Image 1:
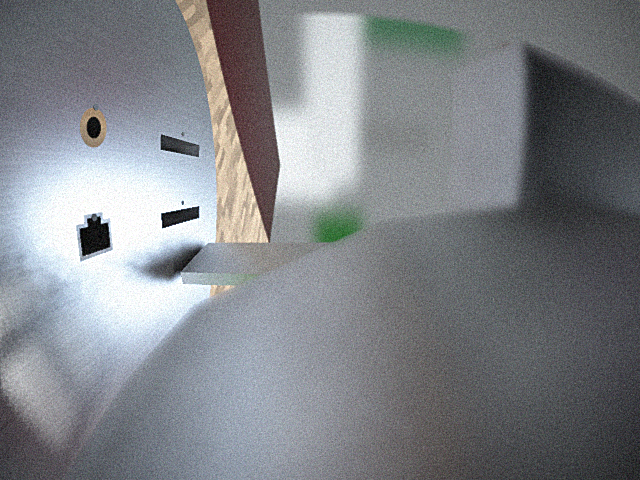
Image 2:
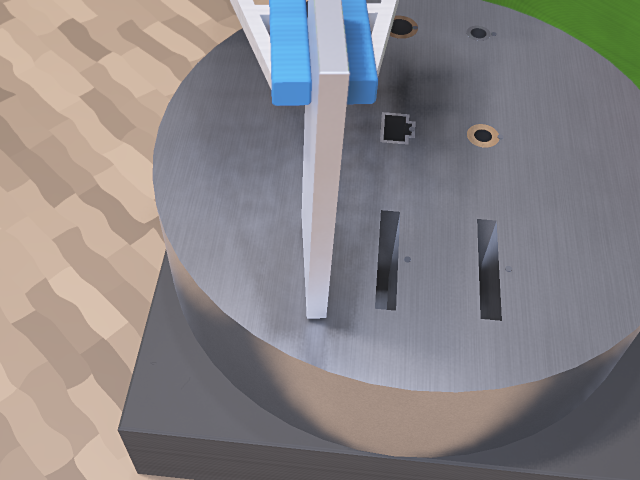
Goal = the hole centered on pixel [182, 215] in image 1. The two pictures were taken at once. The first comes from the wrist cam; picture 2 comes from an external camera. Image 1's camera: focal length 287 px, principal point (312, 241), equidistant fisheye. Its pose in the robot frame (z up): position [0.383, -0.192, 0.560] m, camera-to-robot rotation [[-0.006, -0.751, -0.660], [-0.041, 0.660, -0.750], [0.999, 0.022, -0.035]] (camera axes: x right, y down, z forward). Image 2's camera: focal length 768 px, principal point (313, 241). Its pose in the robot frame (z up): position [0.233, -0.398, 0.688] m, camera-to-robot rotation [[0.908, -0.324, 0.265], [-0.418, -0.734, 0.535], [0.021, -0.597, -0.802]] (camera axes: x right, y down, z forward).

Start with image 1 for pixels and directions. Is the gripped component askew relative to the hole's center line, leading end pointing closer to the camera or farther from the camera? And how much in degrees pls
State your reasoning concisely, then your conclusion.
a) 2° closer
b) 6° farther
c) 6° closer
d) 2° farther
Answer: If it were straight, the gripped component would be seen about 65° from end-on
It's seen about 67° from end-on
Its back end leans 67 - 65 = 2° farther from the camera, so its leading end points closer to the camera
=> a

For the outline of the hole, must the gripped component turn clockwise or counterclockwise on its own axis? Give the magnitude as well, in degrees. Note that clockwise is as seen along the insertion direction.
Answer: Clockwise, 9°

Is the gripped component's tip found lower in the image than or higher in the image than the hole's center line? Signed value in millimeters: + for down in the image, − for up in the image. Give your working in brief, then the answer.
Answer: Leading end at (196, 261), hole at (182, 215)
Gap along the axis ≈ 2.2 mm
Pushed straight in, it lands at (191, 260)
Its miss has a component of 44.8 px down in the image
Scale that way ≈ 2.18 px/mm
Offset = 44.8 / 2.18 = 20.6 mm
=> +20.6

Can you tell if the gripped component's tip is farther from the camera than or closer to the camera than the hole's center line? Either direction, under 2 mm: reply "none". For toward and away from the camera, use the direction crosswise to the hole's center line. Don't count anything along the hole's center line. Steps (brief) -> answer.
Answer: Image 1: leading end at (196, 261), hole at (182, 215)
Image 2: leading end at (313, 264), hole at (388, 258)
Let g be the gap along the axis, d the offset away from image 1's camera, and s the offset downward in image 1
s ≈ 20.6 mm
In image 1 it looks 6.1 mm out along the axis: 0.88 g + 0.47 d - 0.04 s = 6.1
In image 2 it looks -5.7 mm out along the axis: 0.59 g - 0.8 d + 0.08 s = -5.7
Solving: g = 2.1 mm, d = 10.8 mm
=> Farther

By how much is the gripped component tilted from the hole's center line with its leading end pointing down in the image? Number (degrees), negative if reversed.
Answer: +1
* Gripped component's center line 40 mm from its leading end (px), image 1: (278, 261)
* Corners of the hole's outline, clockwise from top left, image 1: (160, 213), (199, 205), (199, 218), (161, 228)
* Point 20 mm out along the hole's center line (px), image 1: (224, 215)
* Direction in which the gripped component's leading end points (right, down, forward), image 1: [-1.00, 0.00, -0.01]
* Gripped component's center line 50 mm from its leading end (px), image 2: (319, 155)
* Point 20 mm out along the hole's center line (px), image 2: (395, 217)
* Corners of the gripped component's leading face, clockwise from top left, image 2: (301, 215), (319, 214), (326, 318), (306, 318)
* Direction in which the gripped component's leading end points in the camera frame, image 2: [-0.03, 0.56, 0.83]
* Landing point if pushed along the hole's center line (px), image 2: (313, 268)

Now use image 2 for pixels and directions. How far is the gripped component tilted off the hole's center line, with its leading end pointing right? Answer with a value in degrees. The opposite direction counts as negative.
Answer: -1

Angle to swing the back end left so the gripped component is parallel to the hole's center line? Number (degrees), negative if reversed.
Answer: +1
